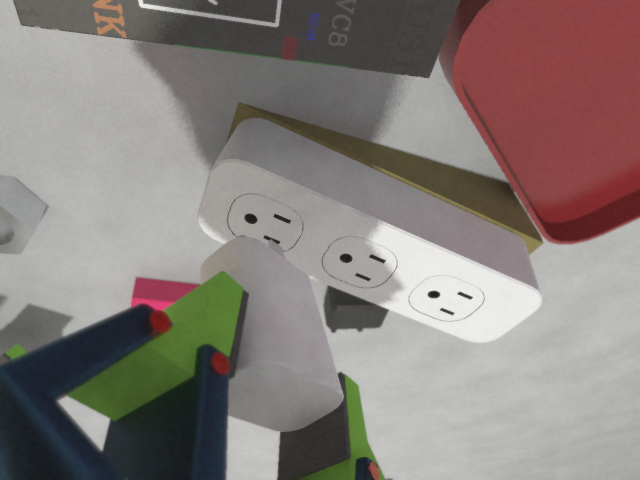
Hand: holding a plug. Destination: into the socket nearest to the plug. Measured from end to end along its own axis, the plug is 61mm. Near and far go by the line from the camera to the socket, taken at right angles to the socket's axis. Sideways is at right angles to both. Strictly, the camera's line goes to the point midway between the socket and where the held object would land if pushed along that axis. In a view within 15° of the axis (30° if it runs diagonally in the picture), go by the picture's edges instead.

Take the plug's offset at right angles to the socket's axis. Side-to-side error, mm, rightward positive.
-1 mm
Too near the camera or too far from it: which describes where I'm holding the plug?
Too near the camera.
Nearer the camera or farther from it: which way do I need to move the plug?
Farther from it.
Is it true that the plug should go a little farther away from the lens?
Yes
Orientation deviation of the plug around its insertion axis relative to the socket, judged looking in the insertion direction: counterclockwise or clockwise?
clockwise
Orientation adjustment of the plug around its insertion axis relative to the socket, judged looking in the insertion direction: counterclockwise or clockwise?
counterclockwise
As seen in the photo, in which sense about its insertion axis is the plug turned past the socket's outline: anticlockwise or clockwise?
clockwise
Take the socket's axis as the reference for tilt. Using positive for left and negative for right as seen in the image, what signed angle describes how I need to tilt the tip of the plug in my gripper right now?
-19°
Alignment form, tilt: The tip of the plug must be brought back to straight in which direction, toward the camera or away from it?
The tip must be brought back 9° toward the camera.
